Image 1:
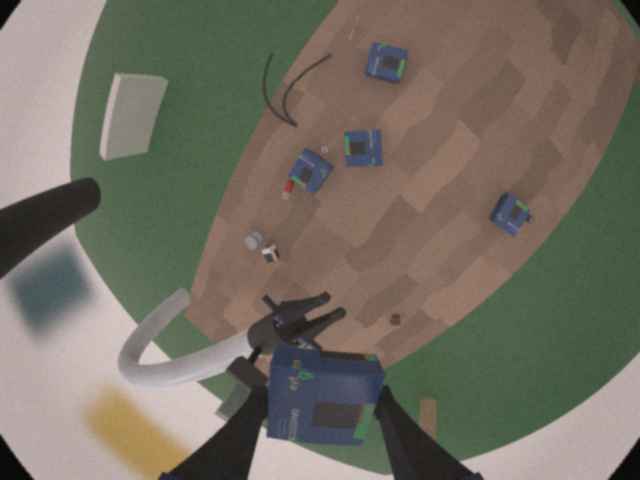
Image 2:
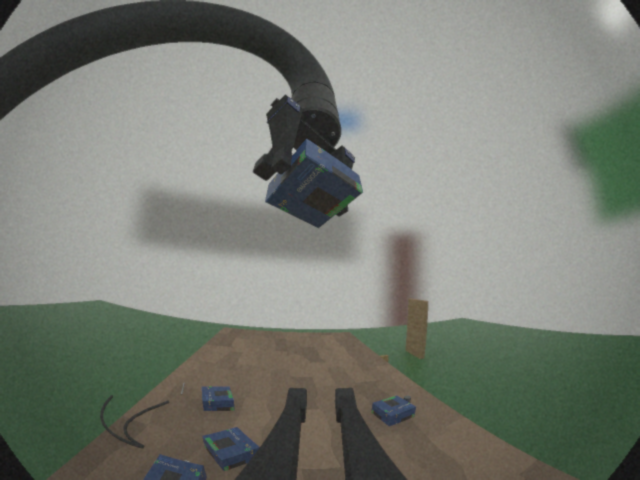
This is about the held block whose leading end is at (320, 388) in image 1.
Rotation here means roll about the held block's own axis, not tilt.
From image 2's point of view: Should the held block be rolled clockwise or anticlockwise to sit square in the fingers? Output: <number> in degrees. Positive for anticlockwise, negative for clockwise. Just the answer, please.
-8
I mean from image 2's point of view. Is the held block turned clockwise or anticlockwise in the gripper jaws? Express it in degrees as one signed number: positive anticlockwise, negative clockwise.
8
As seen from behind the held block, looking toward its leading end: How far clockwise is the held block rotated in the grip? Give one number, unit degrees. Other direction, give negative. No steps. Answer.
8
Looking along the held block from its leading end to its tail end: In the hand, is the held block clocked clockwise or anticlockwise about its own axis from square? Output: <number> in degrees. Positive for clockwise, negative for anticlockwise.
-8
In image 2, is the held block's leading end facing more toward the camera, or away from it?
toward
